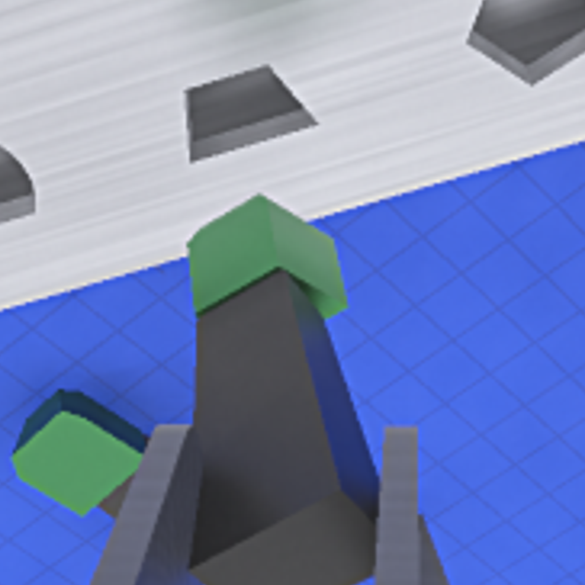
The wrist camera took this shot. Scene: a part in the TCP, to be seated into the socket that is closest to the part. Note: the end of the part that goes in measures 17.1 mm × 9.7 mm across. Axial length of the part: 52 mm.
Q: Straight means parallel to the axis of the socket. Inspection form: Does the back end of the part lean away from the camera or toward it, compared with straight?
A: The back end leans 2° away from the camera.
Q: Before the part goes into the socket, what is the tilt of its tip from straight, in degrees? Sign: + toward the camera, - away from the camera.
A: +2°
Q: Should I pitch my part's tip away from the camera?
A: Yes.
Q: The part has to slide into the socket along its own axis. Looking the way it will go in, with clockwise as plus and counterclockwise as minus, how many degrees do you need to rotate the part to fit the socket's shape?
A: +13°
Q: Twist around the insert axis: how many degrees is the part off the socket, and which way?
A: 13°, counterclockwise
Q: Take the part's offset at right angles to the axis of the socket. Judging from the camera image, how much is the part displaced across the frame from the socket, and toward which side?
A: 2 mm toward the right
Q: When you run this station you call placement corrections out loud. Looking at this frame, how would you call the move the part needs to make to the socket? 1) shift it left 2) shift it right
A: 1
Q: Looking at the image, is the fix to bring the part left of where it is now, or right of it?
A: The fix is to bring it left.
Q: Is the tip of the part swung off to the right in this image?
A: No.
